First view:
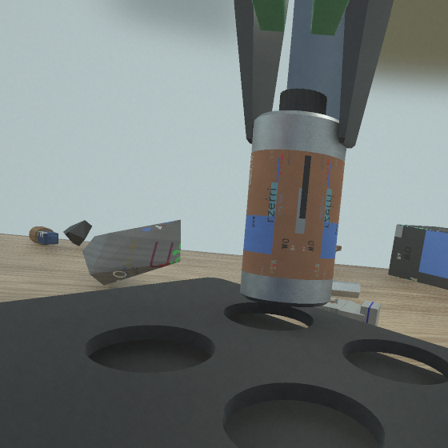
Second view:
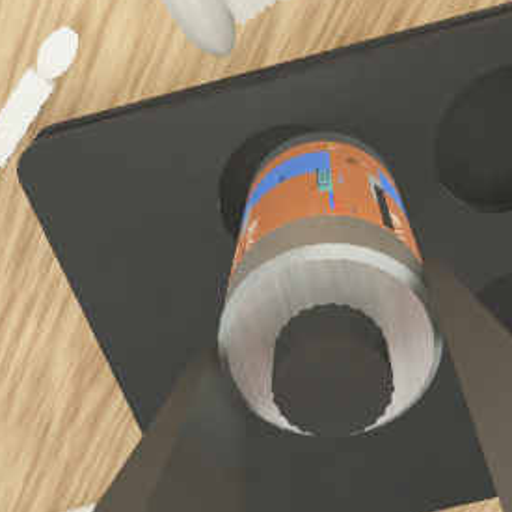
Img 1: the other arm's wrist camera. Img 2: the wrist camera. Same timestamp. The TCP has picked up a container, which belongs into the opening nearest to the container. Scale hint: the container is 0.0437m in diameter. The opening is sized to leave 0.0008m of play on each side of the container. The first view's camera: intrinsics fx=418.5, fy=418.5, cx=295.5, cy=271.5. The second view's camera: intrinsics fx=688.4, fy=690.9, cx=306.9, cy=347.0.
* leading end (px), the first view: [285, 299]
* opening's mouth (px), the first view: [269, 315]
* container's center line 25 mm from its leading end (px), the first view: [289, 247]
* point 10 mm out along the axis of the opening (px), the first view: [271, 295]
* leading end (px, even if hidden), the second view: [322, 205]
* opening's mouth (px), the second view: [291, 198]
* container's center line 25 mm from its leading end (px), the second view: [324, 237]
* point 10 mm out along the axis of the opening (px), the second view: [294, 211]
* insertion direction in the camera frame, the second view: [-0.09, -0.55, 0.83]
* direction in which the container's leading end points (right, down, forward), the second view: [0.00, -0.52, 0.85]
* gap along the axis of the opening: 10.6 mm
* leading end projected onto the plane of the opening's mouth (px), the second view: [318, 192]
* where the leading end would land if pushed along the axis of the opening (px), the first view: [282, 319]
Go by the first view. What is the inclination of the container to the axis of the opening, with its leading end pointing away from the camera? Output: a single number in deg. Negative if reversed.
-6
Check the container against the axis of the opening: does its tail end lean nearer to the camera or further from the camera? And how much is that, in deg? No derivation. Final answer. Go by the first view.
6° further
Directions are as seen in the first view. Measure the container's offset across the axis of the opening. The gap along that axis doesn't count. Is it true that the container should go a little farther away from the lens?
Yes
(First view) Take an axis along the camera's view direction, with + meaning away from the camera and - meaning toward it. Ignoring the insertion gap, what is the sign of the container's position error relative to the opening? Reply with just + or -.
-
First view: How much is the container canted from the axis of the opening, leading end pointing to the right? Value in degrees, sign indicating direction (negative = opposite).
+2
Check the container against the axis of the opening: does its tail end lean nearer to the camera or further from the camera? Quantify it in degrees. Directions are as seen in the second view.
3° nearer
